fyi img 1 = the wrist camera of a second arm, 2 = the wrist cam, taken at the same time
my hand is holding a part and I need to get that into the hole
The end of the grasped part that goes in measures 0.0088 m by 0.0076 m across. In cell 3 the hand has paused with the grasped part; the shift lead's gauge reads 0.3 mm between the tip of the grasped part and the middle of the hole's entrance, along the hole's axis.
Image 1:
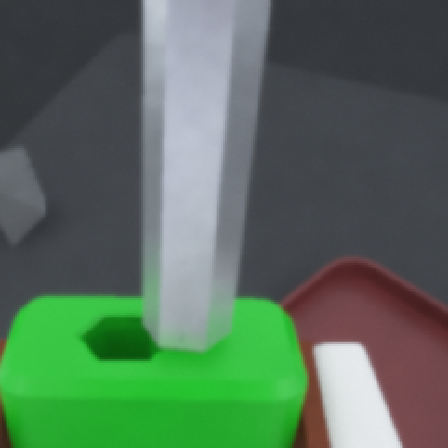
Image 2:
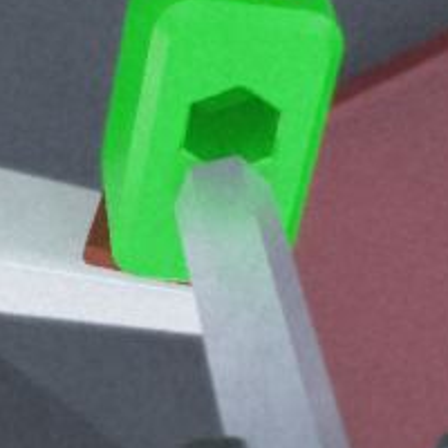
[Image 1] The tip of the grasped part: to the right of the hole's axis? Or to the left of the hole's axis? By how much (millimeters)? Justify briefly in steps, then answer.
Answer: Leading end at (186, 332), hole at (125, 334)
Gap along the axis ≈ 0.3 mm
Pushed straight in, it lands at (186, 334)
Its miss has a component of 60.5 px to the right
Scale that way ≈ 10.02 px/mm
Offset = 60.5 / 10.02 = 6.0 mm
Final answer: Right, 6.0 mm
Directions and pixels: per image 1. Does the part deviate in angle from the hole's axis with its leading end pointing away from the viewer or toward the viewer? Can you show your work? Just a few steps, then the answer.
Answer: If it were straight, the part would be seen about 56° from end-on
It's seen about 58° from end-on
Its tail end leans 58 - 56 = 2° away from the viewer, so its leading end points toward the viewer
Final answer: Toward
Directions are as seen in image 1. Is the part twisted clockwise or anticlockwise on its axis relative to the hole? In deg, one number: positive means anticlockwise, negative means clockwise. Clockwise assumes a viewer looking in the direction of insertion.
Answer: -8
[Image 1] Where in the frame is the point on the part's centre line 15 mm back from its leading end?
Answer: (195, 175)
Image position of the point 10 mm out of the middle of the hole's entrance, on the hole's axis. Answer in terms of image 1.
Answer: (122, 239)
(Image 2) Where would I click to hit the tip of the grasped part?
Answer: (221, 191)
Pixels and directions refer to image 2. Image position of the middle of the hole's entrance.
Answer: (232, 132)
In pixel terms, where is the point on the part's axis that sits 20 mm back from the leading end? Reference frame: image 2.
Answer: (258, 334)
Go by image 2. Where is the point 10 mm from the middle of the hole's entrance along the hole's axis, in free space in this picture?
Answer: (246, 197)
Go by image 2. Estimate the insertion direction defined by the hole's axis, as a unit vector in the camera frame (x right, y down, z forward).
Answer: [-0.17, -0.57, 0.80]
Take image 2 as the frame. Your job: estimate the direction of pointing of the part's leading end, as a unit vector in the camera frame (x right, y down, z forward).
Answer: [-0.20, -0.58, 0.79]
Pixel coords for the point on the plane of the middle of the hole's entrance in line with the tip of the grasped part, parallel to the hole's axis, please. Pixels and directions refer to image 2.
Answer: (220, 189)
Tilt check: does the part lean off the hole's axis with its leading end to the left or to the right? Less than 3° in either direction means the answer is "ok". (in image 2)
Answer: ok
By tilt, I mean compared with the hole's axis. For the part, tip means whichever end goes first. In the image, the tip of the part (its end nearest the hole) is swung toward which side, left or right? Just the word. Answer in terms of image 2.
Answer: left
